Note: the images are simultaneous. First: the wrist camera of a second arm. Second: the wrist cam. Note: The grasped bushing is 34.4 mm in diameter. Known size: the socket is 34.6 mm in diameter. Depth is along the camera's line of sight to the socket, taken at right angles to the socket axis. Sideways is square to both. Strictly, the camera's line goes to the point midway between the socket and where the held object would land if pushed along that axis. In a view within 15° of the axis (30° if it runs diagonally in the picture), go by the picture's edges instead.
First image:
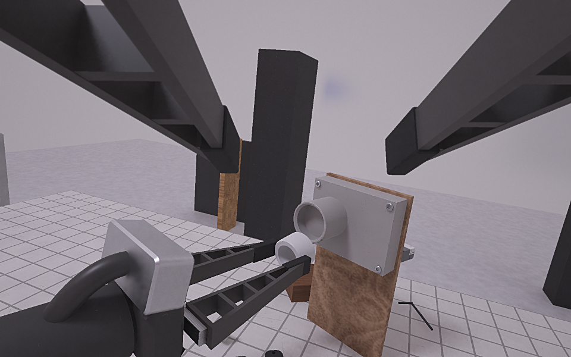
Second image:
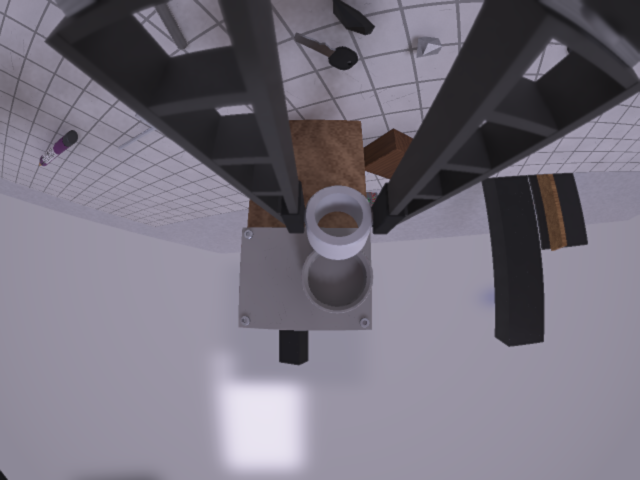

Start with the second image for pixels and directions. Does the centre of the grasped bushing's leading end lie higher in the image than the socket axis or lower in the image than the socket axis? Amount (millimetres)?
25 mm higher
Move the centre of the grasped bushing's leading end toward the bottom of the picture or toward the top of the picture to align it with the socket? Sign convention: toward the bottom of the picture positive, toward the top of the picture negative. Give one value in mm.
+25
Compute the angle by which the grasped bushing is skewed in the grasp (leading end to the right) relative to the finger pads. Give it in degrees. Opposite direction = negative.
+2
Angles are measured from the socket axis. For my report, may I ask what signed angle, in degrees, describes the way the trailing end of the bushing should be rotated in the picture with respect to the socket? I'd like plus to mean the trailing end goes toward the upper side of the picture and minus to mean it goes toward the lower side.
-8°
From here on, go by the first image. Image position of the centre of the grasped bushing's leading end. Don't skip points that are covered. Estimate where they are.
[301, 248]
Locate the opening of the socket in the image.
[308, 222]
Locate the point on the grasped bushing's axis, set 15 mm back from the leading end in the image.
[291, 254]
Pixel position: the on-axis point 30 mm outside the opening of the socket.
[287, 229]
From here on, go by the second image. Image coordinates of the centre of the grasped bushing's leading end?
[337, 230]
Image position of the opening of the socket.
[337, 276]
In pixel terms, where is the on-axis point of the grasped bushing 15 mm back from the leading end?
[338, 219]
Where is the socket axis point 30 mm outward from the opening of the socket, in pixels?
[342, 272]
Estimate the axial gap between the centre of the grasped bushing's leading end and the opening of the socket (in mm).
7
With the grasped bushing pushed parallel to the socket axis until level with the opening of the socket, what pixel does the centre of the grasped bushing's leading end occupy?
[336, 233]
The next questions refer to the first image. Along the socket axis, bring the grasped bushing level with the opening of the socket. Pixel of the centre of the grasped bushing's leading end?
[306, 246]
